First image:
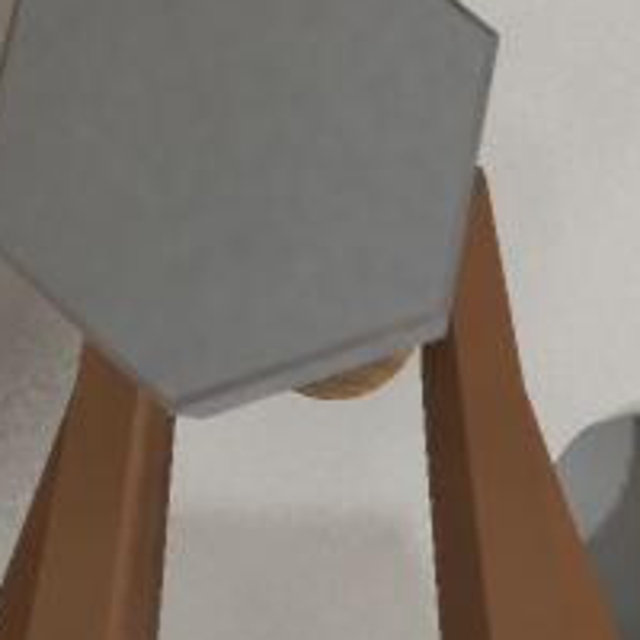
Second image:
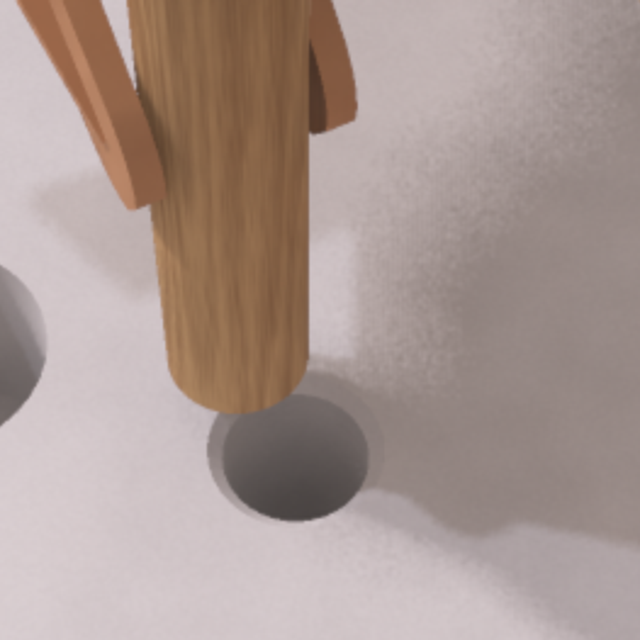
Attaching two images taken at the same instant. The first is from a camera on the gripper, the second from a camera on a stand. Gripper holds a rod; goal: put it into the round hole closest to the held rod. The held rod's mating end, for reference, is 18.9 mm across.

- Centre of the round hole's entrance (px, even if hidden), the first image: [305, 221]
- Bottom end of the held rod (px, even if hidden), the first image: [333, 308]
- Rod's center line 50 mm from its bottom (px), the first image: [298, 246]
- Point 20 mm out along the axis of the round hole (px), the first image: [290, 185]
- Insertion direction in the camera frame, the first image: [0.06, 0.28, 0.96]
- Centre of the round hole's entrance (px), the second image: [295, 449]
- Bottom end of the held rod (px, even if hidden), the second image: [238, 360]
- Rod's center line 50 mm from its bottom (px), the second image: [223, 97]
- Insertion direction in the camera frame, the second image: [0.01, 0.44, 0.90]
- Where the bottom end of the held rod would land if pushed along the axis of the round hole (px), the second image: [239, 396]
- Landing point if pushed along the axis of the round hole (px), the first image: [338, 319]
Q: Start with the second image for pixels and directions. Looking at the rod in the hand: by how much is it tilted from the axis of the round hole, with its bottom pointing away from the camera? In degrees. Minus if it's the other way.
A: -2
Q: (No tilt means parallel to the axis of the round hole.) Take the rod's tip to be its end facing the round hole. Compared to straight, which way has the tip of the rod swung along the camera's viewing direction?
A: Toward the camera
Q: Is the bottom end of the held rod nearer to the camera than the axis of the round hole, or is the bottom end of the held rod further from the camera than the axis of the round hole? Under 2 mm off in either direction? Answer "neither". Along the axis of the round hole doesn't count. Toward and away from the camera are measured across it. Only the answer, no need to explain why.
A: Further
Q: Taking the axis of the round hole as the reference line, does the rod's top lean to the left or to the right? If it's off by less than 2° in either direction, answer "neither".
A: neither
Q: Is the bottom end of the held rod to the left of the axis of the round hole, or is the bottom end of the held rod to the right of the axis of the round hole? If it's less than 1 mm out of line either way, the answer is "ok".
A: Left
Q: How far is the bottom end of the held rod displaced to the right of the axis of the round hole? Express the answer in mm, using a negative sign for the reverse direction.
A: -7.8
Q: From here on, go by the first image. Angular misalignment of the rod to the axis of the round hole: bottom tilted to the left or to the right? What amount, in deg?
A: 0°
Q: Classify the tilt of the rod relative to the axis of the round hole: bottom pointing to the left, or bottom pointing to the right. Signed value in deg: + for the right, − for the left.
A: 0
